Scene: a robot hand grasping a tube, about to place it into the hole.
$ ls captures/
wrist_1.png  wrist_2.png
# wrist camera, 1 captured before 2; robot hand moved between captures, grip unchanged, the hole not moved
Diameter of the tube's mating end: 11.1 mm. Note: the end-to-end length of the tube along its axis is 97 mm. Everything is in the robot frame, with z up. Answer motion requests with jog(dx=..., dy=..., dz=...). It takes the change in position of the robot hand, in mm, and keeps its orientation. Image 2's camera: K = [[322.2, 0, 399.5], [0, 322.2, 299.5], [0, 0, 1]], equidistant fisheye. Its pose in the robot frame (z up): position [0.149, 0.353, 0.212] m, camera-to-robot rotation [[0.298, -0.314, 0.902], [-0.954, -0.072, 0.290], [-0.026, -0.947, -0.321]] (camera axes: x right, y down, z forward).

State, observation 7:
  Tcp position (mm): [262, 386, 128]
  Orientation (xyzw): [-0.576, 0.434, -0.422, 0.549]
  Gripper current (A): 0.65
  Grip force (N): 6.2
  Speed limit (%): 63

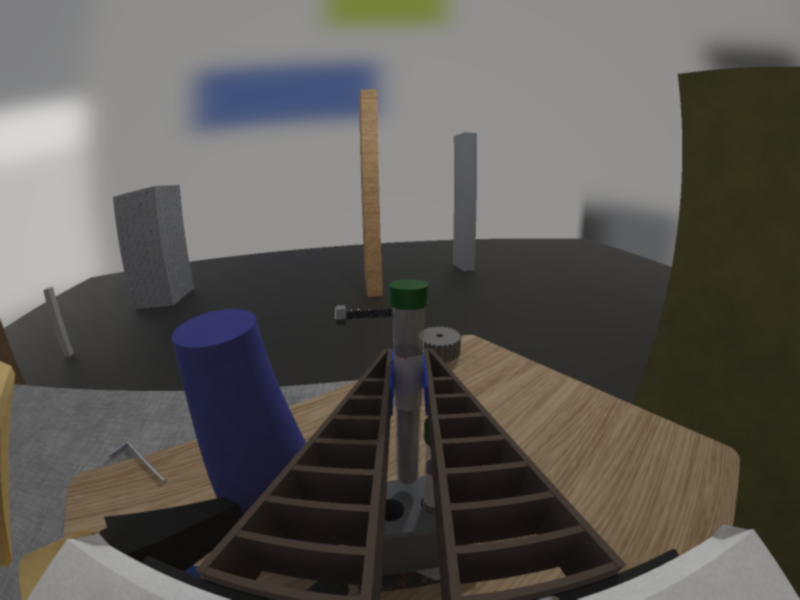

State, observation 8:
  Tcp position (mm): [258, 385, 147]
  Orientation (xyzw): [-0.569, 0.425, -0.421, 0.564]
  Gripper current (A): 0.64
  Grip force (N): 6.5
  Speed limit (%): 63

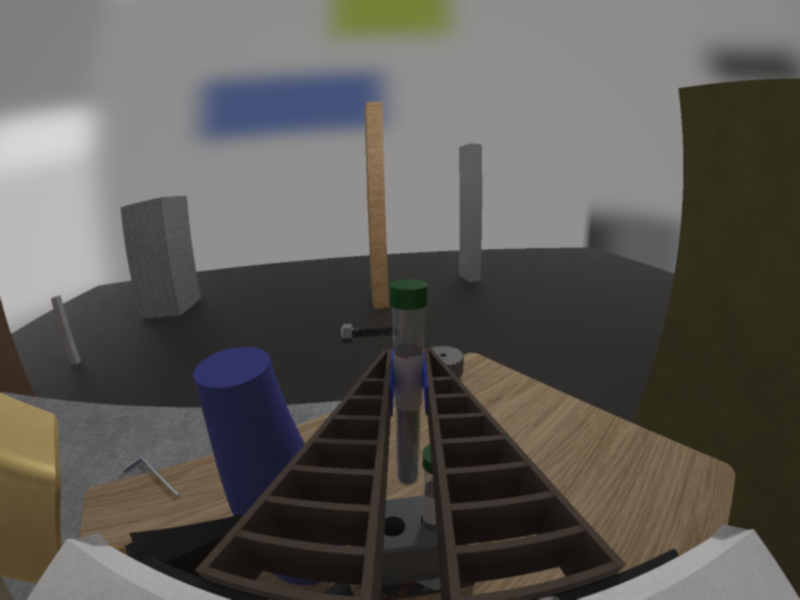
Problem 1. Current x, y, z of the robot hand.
[258, 385, 147]

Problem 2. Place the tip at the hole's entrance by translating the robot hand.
jog(dx=-15, dy=4, dz=-25)

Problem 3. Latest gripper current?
0.64 A

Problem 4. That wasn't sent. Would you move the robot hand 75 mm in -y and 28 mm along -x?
jog(dx=-28, dy=-75, dz=0)
